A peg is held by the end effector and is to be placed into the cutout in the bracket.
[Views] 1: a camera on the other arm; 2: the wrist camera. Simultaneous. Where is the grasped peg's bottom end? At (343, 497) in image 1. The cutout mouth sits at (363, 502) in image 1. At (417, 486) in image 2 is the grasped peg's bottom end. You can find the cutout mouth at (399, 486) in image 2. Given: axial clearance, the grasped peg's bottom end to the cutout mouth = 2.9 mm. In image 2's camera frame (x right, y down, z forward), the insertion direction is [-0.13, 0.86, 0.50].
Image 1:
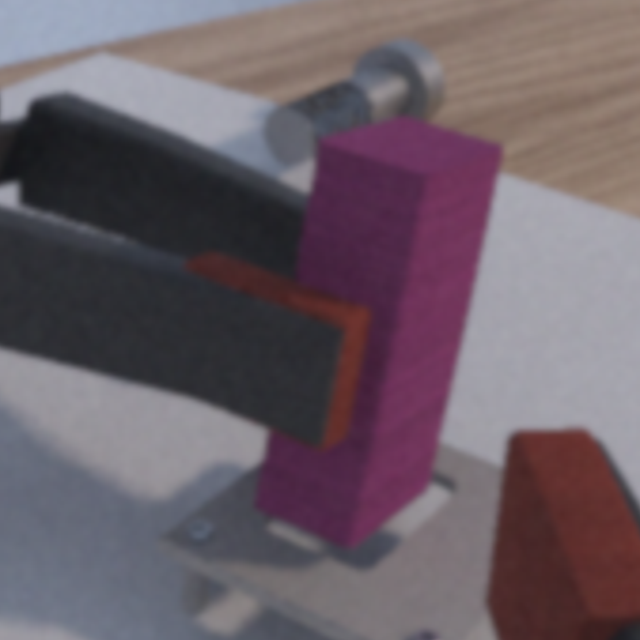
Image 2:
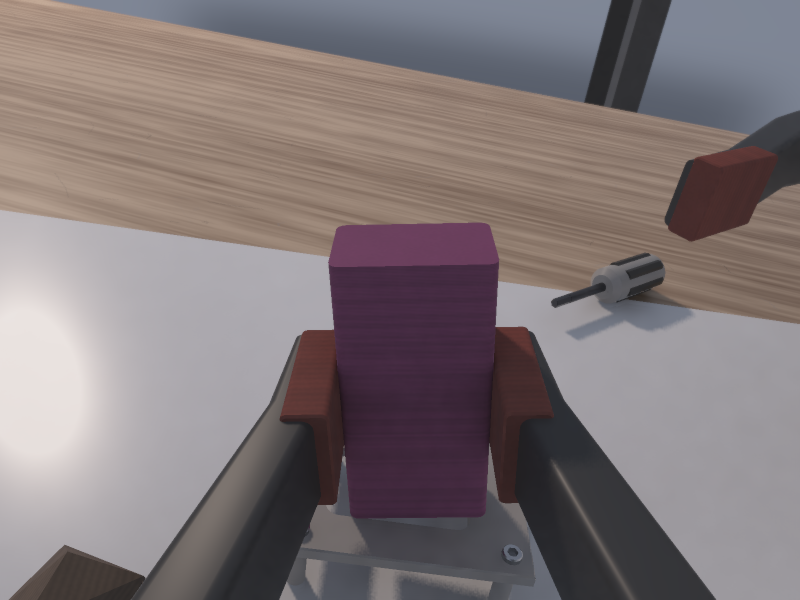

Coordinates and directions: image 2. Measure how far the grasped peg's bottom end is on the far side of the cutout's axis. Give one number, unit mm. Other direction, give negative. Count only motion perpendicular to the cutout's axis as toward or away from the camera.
-2

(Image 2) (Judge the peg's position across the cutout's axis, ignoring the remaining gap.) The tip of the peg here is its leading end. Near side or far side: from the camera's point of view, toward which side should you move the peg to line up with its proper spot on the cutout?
Far side

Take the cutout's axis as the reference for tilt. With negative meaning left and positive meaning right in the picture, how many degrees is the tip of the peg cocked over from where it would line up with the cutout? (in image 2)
9°

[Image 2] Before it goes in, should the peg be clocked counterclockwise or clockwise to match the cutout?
clockwise

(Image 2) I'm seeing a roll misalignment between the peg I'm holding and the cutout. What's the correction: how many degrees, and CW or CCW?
2° CW
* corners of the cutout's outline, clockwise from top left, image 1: (255, 523), (359, 439), (464, 483), (366, 575)
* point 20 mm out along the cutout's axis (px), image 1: (374, 416)
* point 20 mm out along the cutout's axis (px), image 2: (409, 430)
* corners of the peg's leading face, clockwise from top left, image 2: (355, 458), (478, 457), (486, 517), (349, 518)
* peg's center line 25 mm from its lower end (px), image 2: (416, 412)
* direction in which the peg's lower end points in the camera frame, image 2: [0.03, 0.87, 0.49]
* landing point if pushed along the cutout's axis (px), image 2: (415, 494)
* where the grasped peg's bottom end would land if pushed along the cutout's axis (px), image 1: (342, 509)
